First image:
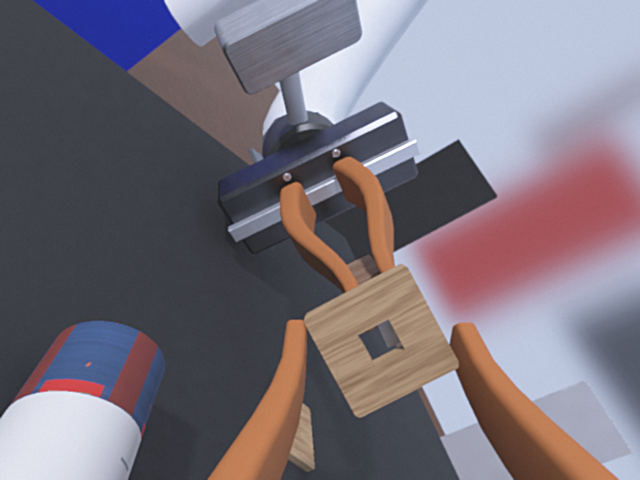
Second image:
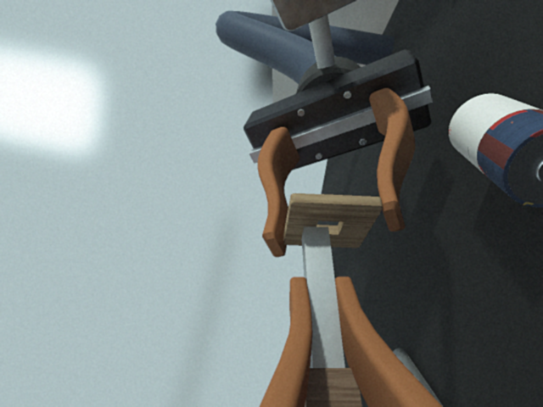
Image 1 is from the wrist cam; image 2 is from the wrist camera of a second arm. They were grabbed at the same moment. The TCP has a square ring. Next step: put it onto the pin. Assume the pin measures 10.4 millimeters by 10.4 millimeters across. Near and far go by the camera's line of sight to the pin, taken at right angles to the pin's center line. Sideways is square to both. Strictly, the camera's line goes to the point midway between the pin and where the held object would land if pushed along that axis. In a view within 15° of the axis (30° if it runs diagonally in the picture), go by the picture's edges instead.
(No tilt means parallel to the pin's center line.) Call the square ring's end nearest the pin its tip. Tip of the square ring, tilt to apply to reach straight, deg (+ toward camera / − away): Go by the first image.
2°
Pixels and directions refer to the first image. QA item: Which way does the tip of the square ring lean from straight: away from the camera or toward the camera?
The tip leans 2° away from the camera.
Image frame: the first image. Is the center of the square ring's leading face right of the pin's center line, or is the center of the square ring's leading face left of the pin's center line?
Left
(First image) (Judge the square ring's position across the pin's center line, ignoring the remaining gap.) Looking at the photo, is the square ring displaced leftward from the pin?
Yes
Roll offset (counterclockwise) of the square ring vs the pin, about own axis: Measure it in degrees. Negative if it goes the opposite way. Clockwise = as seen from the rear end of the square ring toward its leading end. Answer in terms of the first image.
3
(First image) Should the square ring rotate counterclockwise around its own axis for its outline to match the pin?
No
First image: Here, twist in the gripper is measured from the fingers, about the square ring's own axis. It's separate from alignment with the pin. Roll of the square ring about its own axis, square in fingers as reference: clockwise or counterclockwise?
Counterclockwise
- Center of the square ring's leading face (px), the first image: (379, 338)
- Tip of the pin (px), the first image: (395, 327)
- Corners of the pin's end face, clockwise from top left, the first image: (374, 319), (403, 306), (416, 334), (388, 347)
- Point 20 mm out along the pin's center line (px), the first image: (408, 348)
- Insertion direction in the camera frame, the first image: [0.01, -0.08, 1.00]
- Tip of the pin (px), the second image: (314, 233)
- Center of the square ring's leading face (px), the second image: (328, 227)
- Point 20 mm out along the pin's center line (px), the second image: (311, 196)
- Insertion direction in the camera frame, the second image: [0.00, 0.81, -0.58]
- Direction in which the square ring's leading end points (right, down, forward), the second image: [-0.02, 0.83, -0.56]
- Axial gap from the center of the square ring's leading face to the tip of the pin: 2.7 mm
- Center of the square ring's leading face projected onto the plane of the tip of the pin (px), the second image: (329, 233)
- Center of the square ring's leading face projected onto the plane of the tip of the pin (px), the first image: (378, 335)
